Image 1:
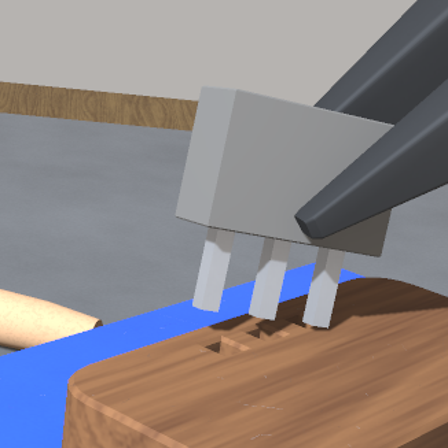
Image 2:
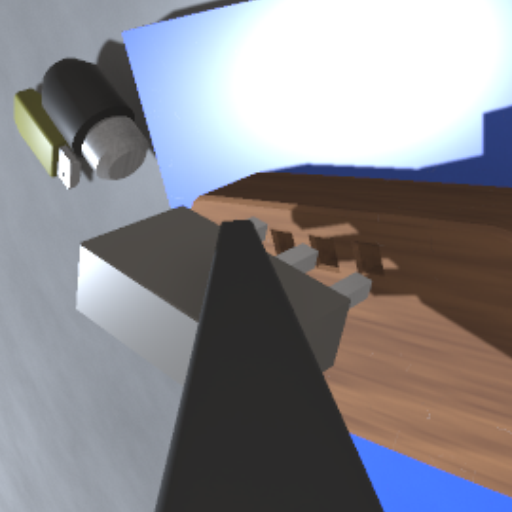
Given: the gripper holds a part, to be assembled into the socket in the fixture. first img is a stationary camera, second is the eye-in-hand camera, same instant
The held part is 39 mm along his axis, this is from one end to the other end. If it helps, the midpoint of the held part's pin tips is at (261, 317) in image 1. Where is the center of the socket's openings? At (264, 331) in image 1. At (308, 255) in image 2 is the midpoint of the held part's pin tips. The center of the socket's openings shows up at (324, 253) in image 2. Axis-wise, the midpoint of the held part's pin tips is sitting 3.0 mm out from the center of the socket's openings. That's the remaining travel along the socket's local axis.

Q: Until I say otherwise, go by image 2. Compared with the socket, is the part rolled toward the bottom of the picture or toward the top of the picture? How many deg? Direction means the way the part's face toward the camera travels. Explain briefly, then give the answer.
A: Across its leading end, its midline runs from (252, 224) to (370, 289)
Matched to the socket, that would run from (252, 253) to (371, 258)
So it's rolled about 25° toward the bottom of the picture
Final answer: down, 25°

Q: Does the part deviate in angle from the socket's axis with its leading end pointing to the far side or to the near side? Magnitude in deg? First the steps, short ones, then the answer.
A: If it were straight, the part would be seen about 56° from end-on
It's seen about 41° from end-on
Its rear end leans 56 - 41 = 15° to the near side, so its leading end points to the far side
Final answer: far side, 15°

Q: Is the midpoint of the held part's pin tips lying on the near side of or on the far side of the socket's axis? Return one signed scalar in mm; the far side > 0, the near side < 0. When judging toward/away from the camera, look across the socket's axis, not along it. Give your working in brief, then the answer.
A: Image 2: leading end at (308, 255), socket at (324, 253)
Image 1: leading end at (261, 317), socket at (264, 331)
Let g be the gap along the axis, d the offset away from image 2's camera, and s the offset downward in image 2
s ≈ -0.9 mm
In image 2 it looks 2.7 mm out along the axis: 0.82 g + 0.57 d = 2.7
In image 1 it looks 2.7 mm out along the axis: 0.93 g - 0.36 d - 0.08 s = 2.7
Solving: g = 3.0 mm, d = 0.4 mm
Final answer: 0.4
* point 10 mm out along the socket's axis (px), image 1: (272, 281)
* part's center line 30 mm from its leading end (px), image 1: (296, 157)
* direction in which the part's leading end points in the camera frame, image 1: [-0.20, 0.97, 0.14]
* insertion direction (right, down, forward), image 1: [-0.11, 0.92, 0.37]
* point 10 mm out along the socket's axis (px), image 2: (282, 273)
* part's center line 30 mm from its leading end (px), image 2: (196, 311)
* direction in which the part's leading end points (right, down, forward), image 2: [0.71, -0.28, 0.64]
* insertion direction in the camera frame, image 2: [0.83, -0.35, 0.43]
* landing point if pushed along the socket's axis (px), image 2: (320, 249)
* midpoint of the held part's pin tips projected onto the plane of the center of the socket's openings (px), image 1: (259, 331)

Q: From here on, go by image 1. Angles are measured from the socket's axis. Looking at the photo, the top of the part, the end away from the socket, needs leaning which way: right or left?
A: left

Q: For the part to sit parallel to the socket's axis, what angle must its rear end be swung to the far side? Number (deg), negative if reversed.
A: -14
